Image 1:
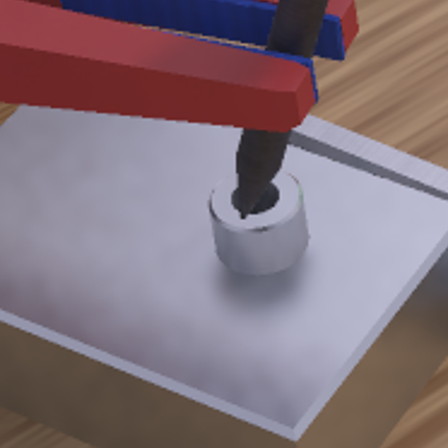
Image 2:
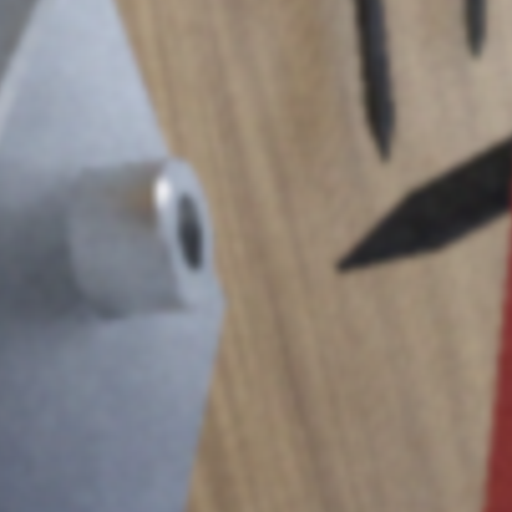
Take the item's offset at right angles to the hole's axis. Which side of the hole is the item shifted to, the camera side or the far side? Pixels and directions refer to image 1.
The camera side, 12.0 mm.
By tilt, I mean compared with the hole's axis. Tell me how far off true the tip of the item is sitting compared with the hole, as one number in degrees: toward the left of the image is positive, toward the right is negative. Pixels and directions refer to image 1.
20°
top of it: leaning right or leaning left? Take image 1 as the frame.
right
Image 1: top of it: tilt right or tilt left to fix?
left
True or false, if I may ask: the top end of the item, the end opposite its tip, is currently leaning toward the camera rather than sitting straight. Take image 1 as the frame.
False
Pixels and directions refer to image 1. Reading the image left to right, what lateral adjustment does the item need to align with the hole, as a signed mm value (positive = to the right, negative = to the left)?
+1.9 mm
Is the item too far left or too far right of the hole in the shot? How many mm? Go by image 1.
Left, 1.9 mm
